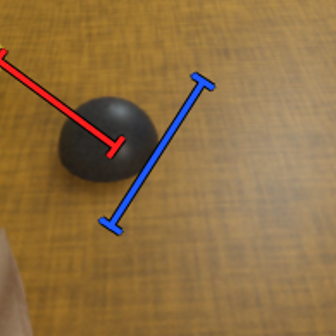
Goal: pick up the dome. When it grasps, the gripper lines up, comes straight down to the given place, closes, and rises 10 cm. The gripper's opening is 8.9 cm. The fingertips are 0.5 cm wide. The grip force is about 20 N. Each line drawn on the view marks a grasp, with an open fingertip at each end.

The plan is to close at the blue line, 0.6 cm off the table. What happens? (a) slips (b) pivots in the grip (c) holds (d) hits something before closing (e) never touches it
e
